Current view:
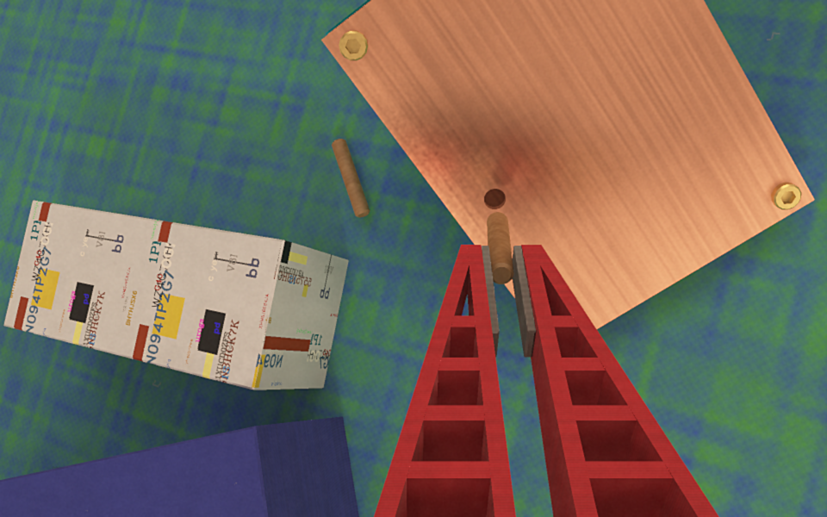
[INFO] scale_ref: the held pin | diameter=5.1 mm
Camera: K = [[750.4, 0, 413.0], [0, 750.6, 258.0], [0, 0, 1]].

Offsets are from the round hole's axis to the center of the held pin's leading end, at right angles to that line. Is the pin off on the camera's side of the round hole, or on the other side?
the other side

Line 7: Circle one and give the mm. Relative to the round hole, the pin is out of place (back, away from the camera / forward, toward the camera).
Back, away from the camera, 0.7 mm

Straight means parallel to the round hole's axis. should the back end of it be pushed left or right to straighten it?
right

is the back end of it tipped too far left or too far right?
left

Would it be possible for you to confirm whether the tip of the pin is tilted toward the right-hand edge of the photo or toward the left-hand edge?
It is tilted toward the right-hand edge.

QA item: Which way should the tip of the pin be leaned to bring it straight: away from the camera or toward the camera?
The tip should be leaned 3° away from the camera.

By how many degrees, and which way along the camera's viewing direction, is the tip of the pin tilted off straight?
3° toward the camera

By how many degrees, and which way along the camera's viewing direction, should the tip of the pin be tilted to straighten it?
3° away from the camera

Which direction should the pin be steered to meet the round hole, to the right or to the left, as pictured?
It should be steered to the right.

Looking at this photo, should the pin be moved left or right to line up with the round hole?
It should be moved right.

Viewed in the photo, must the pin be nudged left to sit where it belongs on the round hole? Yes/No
No
